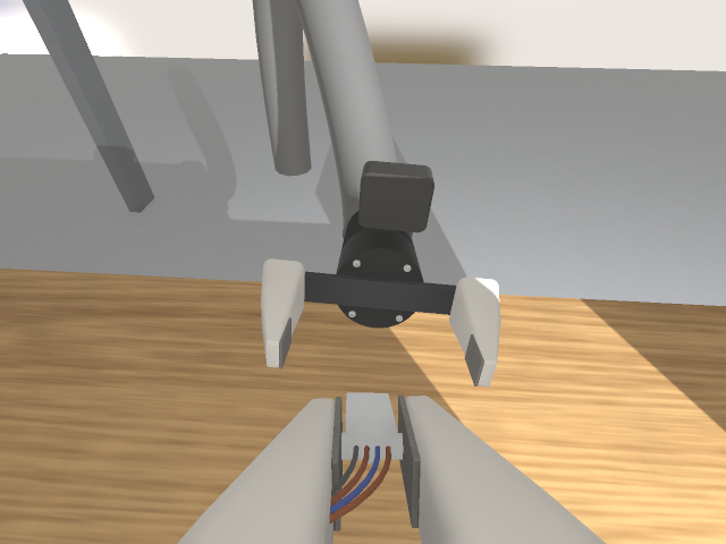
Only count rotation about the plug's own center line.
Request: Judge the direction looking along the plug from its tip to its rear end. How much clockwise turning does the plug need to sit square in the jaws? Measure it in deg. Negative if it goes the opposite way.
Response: 2.3

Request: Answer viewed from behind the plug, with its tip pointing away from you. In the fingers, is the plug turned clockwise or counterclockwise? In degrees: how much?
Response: Clockwise, 2.3°

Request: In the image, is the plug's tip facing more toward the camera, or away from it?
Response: Away

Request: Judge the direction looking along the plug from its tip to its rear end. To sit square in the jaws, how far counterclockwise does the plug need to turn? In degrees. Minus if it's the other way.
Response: -2.3
